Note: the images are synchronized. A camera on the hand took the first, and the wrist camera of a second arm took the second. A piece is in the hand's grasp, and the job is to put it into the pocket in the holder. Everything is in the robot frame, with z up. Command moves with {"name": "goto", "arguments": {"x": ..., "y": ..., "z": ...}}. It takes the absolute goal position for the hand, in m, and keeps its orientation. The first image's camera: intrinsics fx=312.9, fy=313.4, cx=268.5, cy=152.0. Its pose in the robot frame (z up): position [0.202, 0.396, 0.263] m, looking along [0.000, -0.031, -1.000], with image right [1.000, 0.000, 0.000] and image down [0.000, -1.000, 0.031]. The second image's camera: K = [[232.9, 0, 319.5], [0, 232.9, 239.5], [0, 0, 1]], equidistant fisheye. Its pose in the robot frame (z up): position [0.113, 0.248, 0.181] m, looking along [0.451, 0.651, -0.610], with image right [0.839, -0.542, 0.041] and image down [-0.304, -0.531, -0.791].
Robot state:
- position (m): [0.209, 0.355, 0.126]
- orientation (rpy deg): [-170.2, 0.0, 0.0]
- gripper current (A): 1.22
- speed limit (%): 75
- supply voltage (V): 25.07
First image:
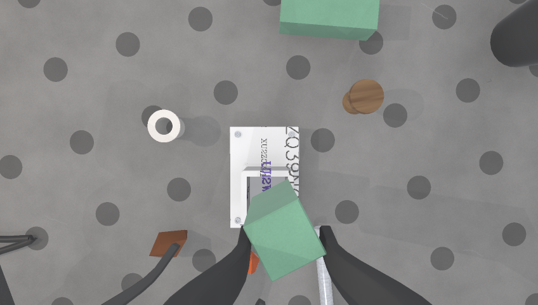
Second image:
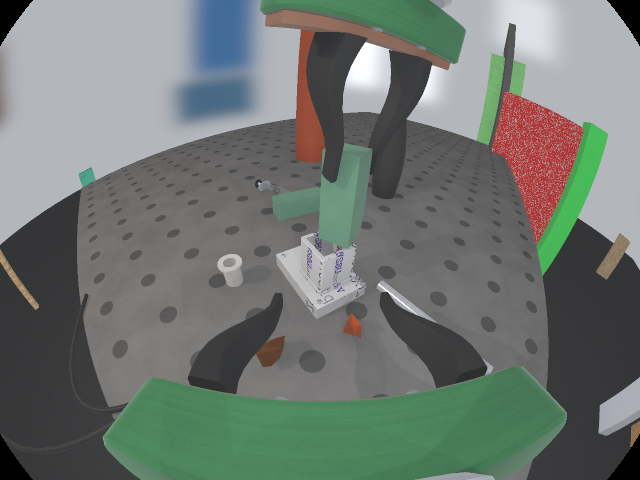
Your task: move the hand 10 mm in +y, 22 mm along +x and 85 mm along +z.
{"name": "goto", "arguments": {"x": 0.231, "y": 0.365, "z": 0.211}}
